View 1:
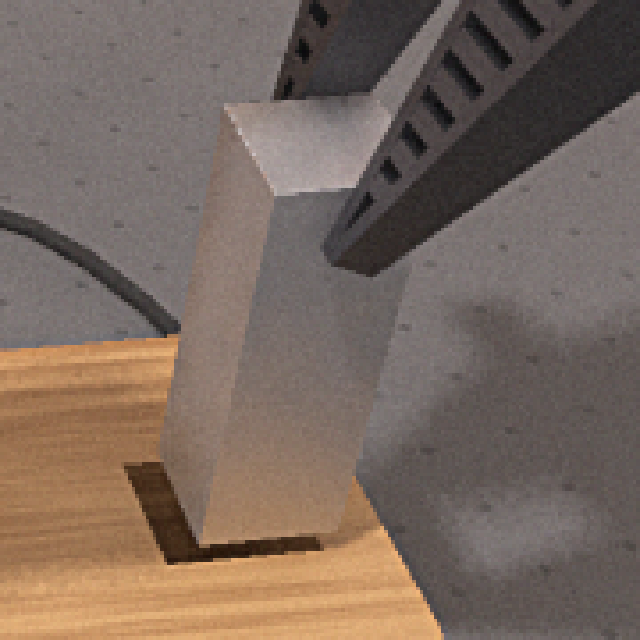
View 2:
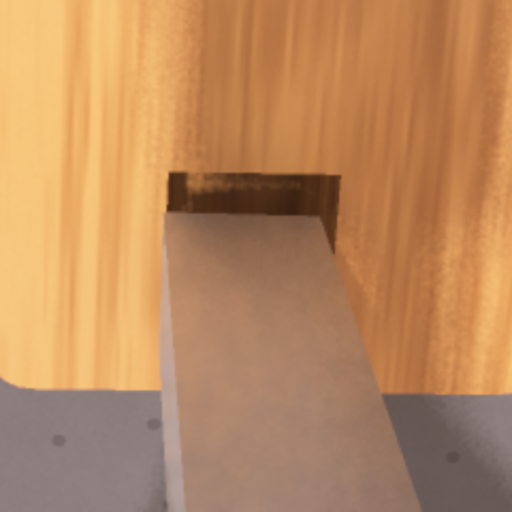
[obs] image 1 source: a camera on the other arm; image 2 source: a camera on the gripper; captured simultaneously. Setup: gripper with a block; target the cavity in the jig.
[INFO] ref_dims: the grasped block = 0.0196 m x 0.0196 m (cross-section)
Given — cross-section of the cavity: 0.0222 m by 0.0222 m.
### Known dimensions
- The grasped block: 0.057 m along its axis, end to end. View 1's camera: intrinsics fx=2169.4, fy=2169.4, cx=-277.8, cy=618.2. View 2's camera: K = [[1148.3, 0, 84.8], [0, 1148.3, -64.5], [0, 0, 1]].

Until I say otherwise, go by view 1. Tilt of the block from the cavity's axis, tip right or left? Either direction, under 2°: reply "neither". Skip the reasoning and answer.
neither
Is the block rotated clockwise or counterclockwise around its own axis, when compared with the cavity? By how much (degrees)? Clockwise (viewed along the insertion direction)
counterclockwise, 1°
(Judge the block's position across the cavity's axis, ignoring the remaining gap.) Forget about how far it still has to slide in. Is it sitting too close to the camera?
Yes
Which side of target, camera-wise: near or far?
Near.
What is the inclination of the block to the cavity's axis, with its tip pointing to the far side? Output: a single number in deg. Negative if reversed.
2
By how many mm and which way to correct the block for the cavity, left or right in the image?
3 mm left
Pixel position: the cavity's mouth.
[220, 506]
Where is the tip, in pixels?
[245, 492]
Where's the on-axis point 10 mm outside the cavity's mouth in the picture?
[231, 450]
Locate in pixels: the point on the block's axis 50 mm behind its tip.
[316, 187]
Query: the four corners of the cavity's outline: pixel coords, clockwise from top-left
[122, 464], [271, 451], [323, 550], [166, 565]
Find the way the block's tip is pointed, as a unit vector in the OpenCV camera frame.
[0.00, 0.71, 0.71]
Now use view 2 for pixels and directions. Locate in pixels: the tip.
[237, 283]
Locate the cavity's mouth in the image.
[249, 251]
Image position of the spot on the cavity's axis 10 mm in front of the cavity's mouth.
[262, 293]
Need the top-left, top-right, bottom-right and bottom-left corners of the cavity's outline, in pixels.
[168, 171], [341, 174], [328, 327], [161, 325]
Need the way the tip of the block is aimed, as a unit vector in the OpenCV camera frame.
[0.03, -0.25, 0.97]
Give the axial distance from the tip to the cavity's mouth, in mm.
4 mm
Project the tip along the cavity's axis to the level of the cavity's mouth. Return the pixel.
[233, 267]
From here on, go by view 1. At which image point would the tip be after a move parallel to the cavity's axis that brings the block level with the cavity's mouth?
[241, 514]
